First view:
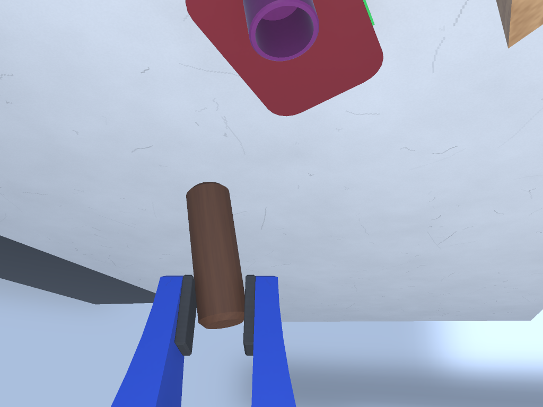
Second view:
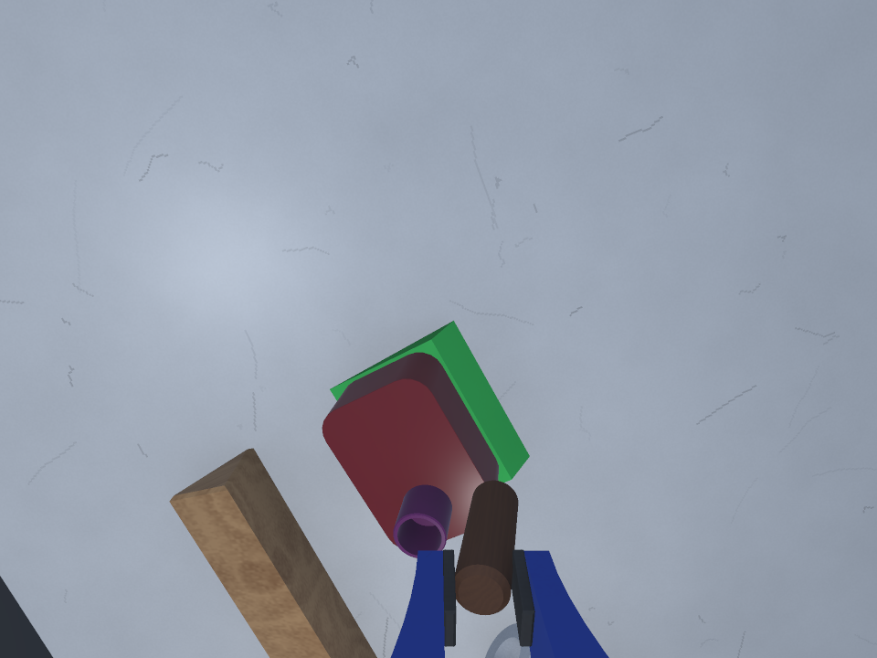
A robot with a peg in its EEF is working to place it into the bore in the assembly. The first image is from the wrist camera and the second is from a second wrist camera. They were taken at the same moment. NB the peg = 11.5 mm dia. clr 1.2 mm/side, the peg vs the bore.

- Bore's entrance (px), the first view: (284, 33)
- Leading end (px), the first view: (207, 190)
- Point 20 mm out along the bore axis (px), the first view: (299, 94)
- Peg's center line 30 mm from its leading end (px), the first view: (220, 299)
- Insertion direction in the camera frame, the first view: [-0.14, -0.85, 0.50]
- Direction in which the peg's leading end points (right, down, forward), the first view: [-0.17, -0.88, 0.44]
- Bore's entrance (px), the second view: (419, 537)
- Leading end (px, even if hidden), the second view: (495, 498)
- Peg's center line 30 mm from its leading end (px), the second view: (483, 575)
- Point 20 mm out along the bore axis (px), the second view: (407, 584)
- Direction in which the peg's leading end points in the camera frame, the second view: [0.18, -0.25, 0.95]
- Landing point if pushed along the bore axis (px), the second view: (498, 455)
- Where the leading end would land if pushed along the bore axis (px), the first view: (202, 130)

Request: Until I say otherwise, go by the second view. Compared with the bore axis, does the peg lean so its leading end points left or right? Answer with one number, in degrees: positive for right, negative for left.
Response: +3

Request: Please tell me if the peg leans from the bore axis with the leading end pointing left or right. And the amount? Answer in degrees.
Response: Right, 3 degrees

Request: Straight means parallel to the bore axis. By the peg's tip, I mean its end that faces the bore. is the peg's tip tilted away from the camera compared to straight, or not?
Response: yes

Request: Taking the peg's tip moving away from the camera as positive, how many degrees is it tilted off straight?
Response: 3°

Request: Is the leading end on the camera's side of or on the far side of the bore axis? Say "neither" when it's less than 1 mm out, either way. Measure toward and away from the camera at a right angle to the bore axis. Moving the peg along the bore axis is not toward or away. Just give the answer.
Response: Camera's side

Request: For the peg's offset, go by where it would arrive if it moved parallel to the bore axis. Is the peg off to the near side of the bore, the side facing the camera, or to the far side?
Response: near
